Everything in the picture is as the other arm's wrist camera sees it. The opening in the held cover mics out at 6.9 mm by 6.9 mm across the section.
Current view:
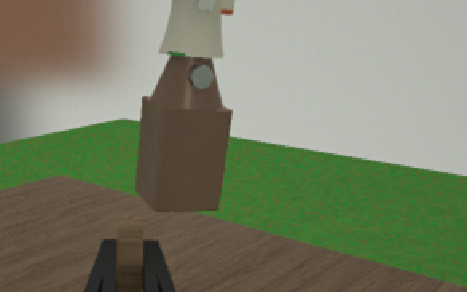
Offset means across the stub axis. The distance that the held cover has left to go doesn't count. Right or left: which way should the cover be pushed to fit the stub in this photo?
It should be pushed to the left.
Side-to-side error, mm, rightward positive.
11.2 mm
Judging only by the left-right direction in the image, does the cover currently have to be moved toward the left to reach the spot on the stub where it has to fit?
Yes
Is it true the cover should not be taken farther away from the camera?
Yes
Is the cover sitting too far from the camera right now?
Yes
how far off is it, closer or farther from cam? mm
farther, 12.8 mm
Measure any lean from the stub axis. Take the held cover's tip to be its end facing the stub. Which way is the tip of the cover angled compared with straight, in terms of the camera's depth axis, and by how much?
Toward the camera, 5°
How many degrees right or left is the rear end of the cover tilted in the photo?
4° right.
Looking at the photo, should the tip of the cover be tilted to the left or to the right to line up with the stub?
To the right.
